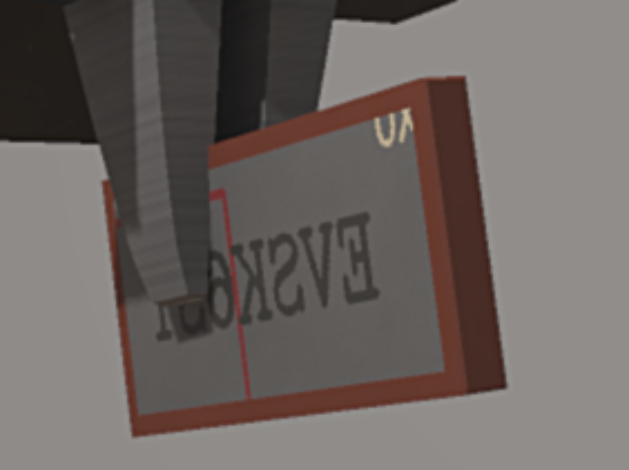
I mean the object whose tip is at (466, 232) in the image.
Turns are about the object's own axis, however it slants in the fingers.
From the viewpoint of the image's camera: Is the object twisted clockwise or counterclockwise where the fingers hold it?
counterclockwise
